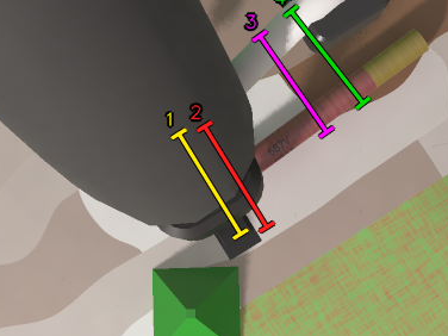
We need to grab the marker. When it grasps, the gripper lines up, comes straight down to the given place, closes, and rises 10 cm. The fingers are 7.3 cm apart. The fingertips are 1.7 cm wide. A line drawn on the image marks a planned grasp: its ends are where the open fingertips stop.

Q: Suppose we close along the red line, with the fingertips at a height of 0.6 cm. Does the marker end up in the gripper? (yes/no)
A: yes
